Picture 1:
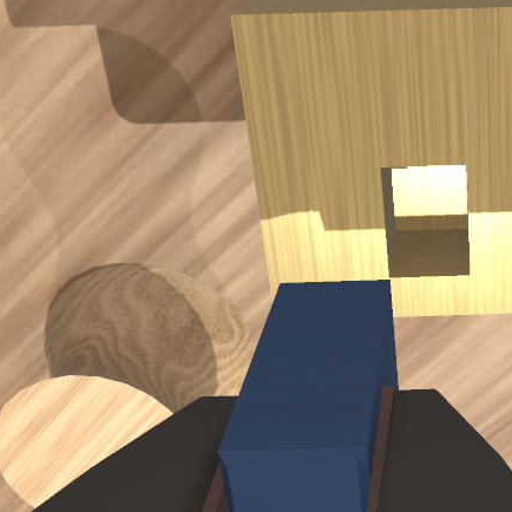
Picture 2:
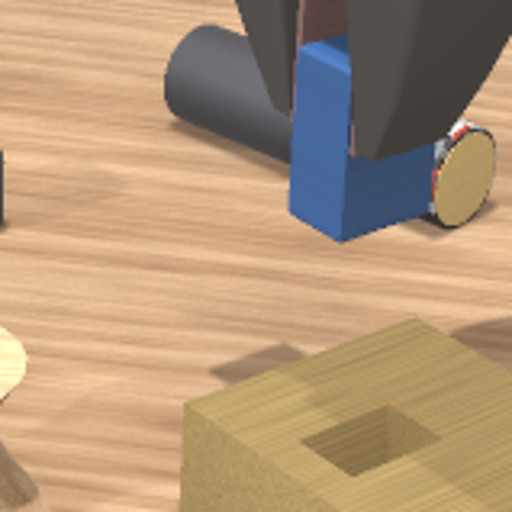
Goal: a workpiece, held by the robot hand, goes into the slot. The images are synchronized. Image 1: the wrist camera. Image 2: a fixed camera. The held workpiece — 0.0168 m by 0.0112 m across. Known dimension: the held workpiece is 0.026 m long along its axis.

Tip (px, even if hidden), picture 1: (343, 345)
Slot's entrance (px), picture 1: (426, 223)
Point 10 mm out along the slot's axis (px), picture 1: (424, 257)
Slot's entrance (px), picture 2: (371, 439)
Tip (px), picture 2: (358, 216)
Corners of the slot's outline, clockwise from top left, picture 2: (297, 440), (388, 404), (444, 439), (352, 477)
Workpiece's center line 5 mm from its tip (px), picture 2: (361, 184)
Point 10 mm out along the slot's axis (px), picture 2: (376, 378)
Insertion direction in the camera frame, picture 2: [-0.07, 0.92, 0.38]
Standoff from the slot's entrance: 32 mm
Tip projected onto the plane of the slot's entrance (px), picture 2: (343, 413)
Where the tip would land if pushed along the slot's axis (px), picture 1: (370, 214)

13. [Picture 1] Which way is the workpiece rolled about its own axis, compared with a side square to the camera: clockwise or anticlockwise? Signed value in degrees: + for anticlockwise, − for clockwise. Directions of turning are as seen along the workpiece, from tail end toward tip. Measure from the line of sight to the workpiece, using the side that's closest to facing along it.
15

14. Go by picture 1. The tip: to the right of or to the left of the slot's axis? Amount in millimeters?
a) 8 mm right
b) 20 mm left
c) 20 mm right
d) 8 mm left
d

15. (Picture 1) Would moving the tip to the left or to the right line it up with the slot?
Right
